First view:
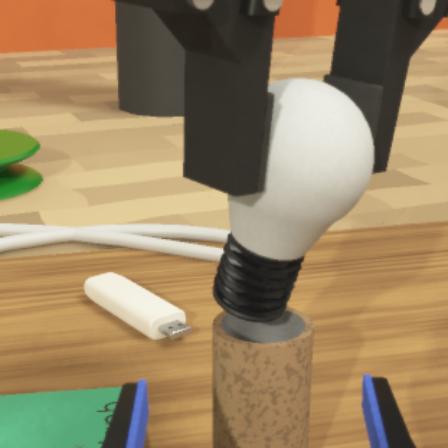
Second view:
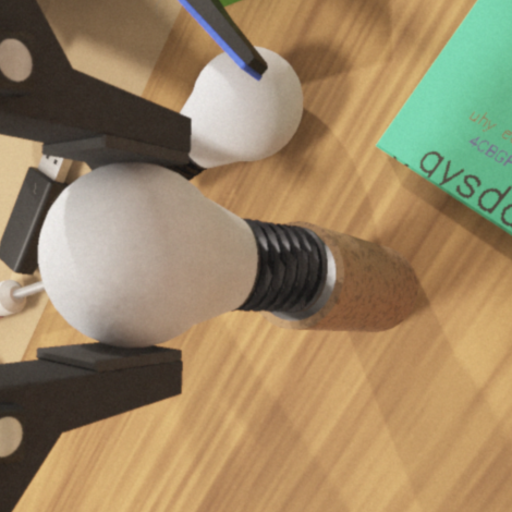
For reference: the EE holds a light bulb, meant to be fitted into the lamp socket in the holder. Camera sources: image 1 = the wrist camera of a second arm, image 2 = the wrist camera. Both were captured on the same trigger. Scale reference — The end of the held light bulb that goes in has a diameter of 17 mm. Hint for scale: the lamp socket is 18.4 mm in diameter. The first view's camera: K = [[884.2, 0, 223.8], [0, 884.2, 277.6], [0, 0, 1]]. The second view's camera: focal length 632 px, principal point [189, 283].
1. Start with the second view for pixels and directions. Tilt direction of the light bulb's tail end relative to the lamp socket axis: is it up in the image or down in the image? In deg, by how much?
down, 4 degrees
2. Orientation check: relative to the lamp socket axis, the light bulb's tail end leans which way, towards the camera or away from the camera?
away
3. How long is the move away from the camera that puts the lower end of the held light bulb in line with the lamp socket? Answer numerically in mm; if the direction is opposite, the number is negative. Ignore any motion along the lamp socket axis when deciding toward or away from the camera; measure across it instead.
3.8
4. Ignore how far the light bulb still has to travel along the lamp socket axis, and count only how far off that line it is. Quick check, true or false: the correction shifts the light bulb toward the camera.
False
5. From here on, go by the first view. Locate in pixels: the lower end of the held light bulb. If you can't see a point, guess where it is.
[248, 299]
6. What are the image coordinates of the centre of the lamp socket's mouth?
[263, 324]
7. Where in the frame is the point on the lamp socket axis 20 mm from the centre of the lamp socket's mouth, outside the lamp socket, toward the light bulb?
[265, 237]
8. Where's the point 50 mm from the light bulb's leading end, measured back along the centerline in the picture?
[319, 89]
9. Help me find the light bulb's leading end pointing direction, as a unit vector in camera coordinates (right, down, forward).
[-0.25, 0.79, 0.56]
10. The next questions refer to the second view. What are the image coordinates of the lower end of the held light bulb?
[299, 269]
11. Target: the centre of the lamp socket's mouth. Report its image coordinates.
[293, 275]
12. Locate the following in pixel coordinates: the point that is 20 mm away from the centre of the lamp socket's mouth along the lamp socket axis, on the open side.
[237, 265]
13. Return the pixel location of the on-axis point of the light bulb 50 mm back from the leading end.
[48, 248]
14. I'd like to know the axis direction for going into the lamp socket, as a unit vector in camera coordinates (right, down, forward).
[0.62, 0.07, 0.78]
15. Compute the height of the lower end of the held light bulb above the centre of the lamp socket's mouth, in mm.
4.8 mm
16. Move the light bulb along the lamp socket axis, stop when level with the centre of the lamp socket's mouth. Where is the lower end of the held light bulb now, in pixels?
[310, 271]
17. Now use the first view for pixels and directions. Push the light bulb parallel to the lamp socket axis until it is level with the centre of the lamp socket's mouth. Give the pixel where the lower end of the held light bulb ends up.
[247, 319]
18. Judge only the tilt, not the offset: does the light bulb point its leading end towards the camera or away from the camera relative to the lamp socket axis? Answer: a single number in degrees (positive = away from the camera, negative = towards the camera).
12
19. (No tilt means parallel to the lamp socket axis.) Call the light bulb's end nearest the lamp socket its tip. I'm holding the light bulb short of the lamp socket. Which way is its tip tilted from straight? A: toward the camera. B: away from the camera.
B
